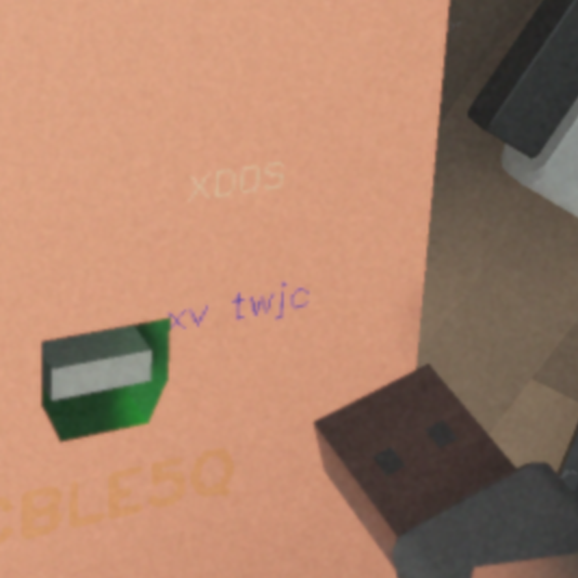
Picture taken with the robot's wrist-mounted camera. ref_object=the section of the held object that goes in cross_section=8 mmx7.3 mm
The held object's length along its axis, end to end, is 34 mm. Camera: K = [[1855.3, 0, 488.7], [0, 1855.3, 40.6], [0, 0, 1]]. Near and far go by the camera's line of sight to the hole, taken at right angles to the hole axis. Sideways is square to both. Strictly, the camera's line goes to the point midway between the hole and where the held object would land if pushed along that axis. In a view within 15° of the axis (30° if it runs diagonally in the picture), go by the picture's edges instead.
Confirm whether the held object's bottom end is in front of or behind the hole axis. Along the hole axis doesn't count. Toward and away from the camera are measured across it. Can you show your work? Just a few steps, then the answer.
Tip at (377, 430), hole at (106, 381)
Gap along the axis ≈ 10.2 mm
Pushed straight in, it lands at (309, 349)
Its miss has a component of 97.6 px away from the viewer
Scale that way ≈ 12.28 px/mm
Offset = 97.6 / 12.28 = 7.9 mm
Final answer: Behind

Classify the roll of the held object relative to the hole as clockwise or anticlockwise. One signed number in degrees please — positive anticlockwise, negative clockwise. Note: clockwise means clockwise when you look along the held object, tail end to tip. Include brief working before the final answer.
Across its tip, its midline runs from (320, 460) to (433, 401)
Matched to the hole, that would run from (319, 446) to (433, 416)
So it's rolled about 17° anticlockwise
Final answer: +17

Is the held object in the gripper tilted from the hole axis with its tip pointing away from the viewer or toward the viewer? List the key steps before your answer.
Tip at (377, 430)
10 mm back along its center line: (459, 536)
If it were straight, that would be at (454, 522)
The difference has a component of 15.3 px away from the viewer
At about 12.22 px/mm, that's 15.3 / 12.22 = 1.3 mm
Its tail end leans asin(1.3 / 10) = 7° that way, so its tip points toward the viewer
Final answer: Toward

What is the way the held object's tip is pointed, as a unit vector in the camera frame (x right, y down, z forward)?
[-0.51, -0.46, 0.72]

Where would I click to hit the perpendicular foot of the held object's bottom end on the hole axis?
(163, 470)
